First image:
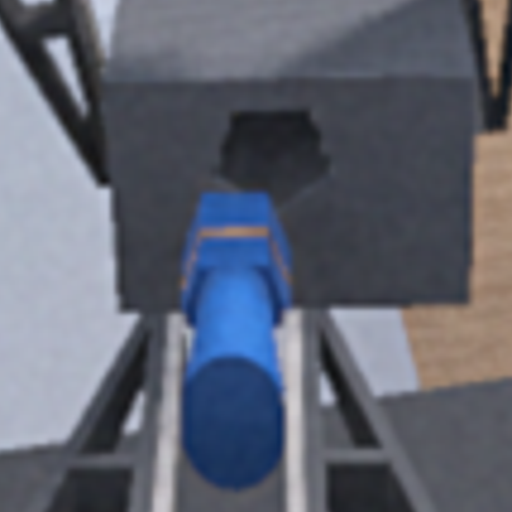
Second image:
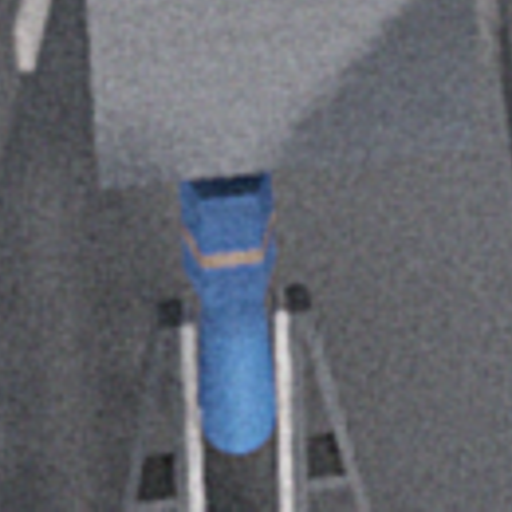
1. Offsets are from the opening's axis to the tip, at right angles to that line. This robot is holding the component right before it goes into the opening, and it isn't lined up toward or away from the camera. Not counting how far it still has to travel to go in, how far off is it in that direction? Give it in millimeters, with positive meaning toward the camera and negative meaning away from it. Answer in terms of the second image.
-3.1 mm

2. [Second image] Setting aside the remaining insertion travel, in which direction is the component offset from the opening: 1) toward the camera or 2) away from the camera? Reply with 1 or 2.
2

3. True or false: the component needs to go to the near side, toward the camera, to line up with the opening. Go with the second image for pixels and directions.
True

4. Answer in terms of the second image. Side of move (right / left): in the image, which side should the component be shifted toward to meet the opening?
Right
